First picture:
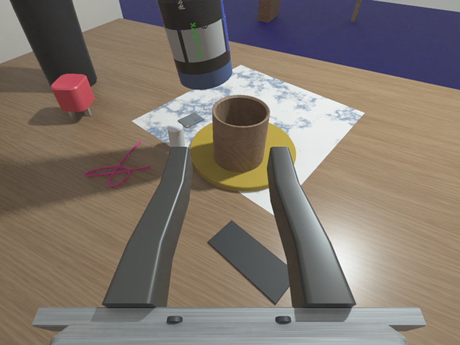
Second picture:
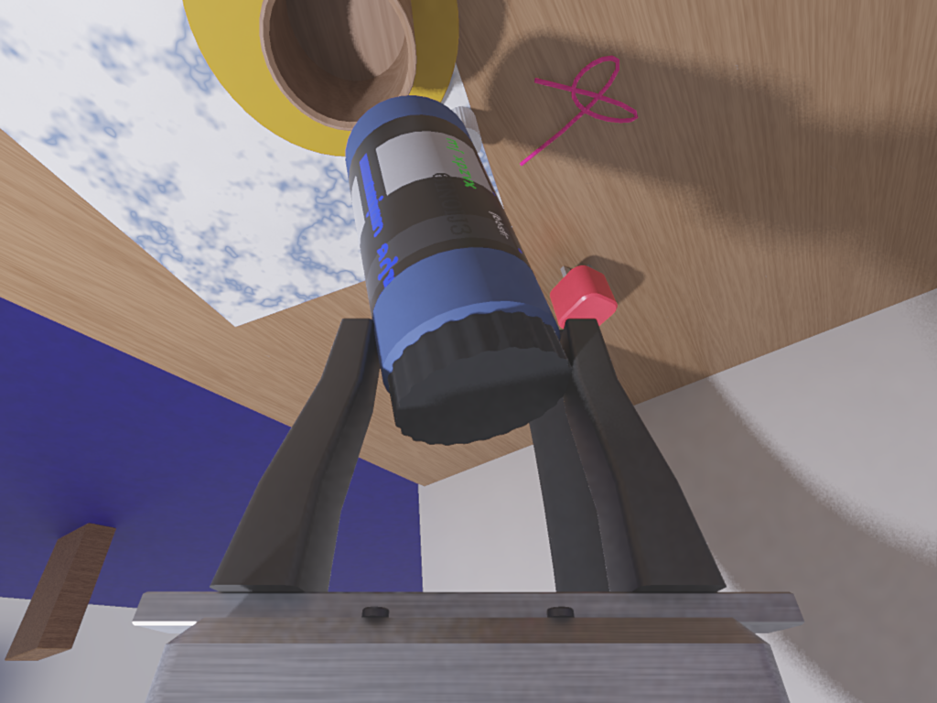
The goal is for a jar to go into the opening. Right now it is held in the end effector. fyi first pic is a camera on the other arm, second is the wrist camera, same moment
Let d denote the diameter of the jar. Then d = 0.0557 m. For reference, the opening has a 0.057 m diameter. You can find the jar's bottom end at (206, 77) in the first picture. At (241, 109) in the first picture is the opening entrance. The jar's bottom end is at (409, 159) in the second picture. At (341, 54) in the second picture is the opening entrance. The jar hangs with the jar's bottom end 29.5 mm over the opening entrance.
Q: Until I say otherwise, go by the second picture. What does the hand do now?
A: Tilt the jar's back end 9° left and 2° toward the camera, pivoting on its leading end. Shift the jar 30.6 mm left and 26.2 mm toward the camera. Then push it straight in.
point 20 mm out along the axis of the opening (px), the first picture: (242, 93)
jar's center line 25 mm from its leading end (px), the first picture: (201, 53)
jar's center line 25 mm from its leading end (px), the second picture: (420, 193)
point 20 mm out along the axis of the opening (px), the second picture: (337, 73)
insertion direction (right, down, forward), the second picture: [-0.11, -0.78, 0.62]
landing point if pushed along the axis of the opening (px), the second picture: (407, 128)
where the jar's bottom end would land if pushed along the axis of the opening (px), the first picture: (207, 101)
